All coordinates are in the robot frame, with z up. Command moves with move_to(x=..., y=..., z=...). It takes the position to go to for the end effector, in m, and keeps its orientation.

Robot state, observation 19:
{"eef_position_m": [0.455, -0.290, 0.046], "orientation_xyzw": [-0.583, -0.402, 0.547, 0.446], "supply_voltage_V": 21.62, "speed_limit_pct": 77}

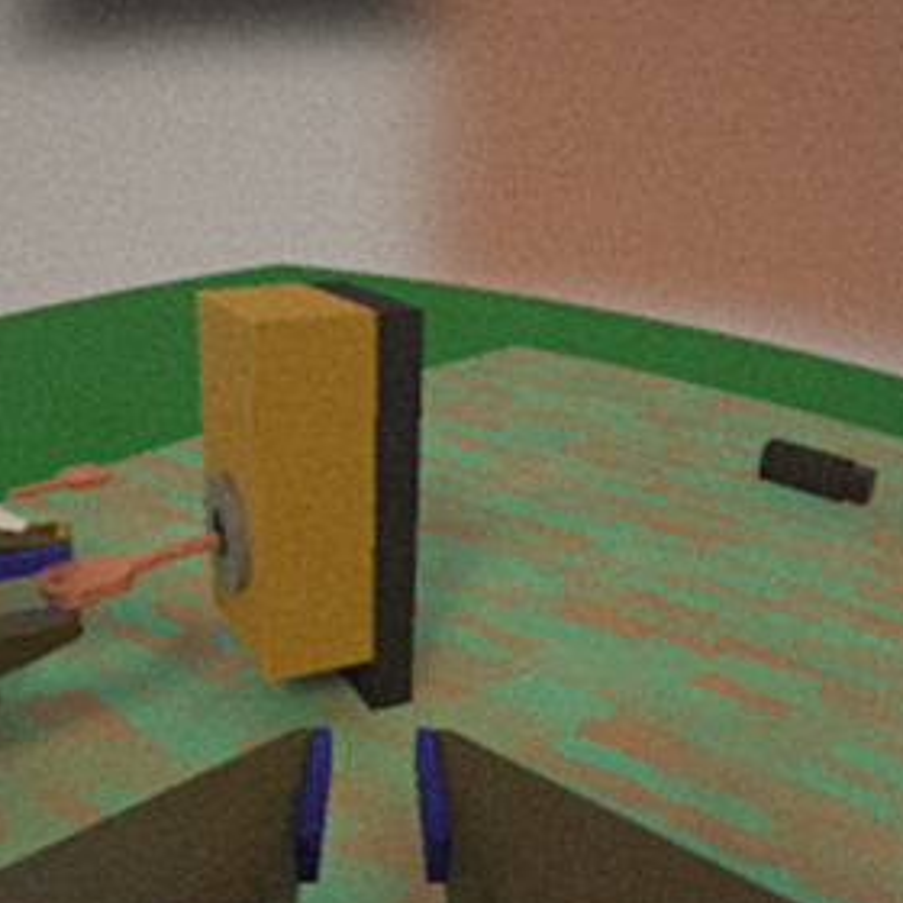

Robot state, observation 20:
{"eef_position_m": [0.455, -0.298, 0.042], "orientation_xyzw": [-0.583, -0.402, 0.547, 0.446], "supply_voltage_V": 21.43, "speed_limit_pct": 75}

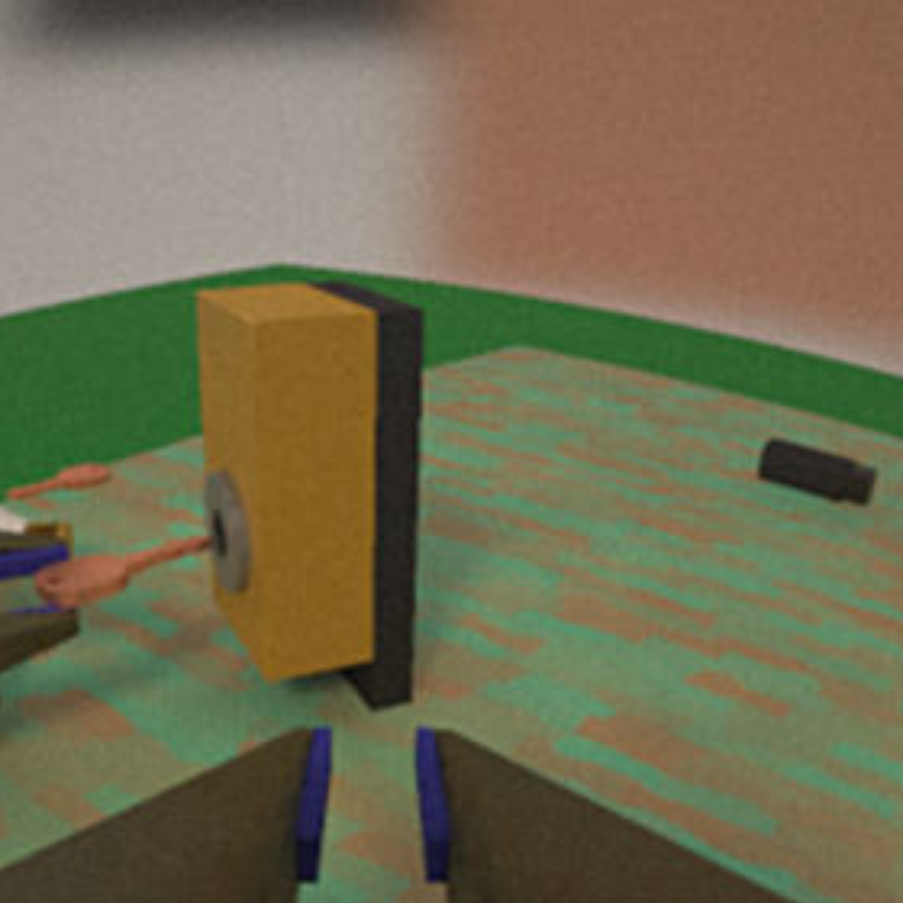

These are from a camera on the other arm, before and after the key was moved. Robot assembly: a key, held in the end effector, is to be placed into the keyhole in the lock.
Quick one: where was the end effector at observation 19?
[0.455, -0.290, 0.046]
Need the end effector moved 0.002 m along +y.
move_to(x=0.455, y=-0.296, z=0.042)
